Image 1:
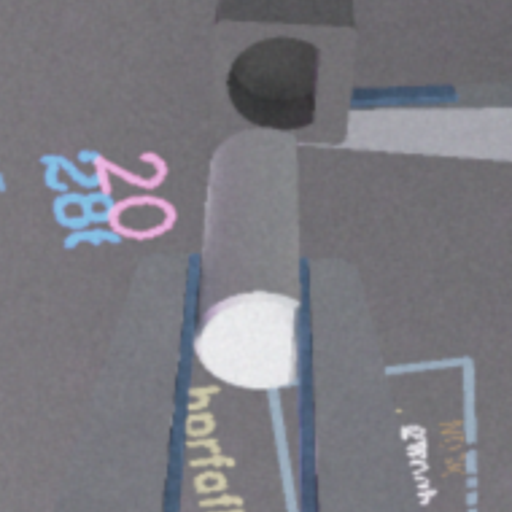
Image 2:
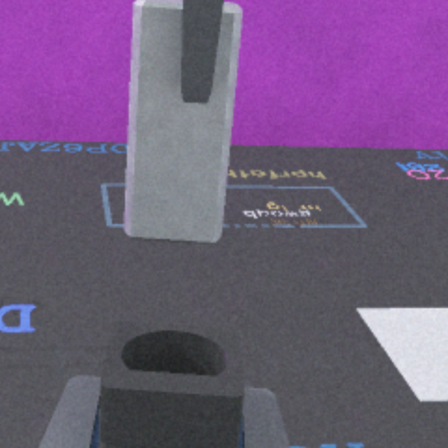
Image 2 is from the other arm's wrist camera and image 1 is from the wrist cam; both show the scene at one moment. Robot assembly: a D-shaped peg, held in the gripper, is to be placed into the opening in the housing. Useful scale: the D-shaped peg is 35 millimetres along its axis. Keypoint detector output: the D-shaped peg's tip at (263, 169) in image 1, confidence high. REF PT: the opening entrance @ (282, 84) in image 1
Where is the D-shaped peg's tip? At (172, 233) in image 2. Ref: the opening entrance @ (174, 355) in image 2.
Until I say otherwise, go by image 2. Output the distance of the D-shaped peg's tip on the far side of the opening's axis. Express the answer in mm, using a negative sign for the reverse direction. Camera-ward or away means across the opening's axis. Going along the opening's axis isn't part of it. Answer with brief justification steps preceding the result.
Image 2: tip at (172, 233), opening at (174, 355)
Image 1: tip at (263, 169), opening at (282, 84)
Let g be the gap along the axis, d the offset away from image 2's camera, and s the offset to the right in image 2
s ≈ -1.7 mm
In image 2 it looks 18.9 mm out along the axis: 0.87 g + 0.5 d = 18.9
In image 1 it looks -2.7 mm across the axis (right is positive): -1.0 d + 0.06 s = -2.7
Solving: g = 20.2 mm, d = 2.6 mm
Answer: +2.6

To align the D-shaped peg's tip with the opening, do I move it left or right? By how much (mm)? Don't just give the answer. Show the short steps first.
Tip at (172, 233), opening at (174, 355)
Gap along the axis ≈ 20.3 mm
Pushed straight in, it lands at (164, 347)
Its miss has a component of 10.2 px left
Scale that way ≈ 6.05 px/mm
Offset = 10.2 / 6.05 = 1.7 mm
Answer: 1.7 mm right
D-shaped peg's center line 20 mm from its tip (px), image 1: (261, 262)
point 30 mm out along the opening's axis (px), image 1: (282, 202)
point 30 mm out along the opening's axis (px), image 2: (187, 180)
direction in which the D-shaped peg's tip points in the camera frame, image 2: [-0.07, 0.92, 0.39]
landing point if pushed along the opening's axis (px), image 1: (265, 93)

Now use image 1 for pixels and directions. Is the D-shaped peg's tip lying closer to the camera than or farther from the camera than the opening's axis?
farther

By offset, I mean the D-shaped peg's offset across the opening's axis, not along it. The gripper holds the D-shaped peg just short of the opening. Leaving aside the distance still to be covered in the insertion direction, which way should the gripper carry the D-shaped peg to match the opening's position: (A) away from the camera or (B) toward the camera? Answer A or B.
B
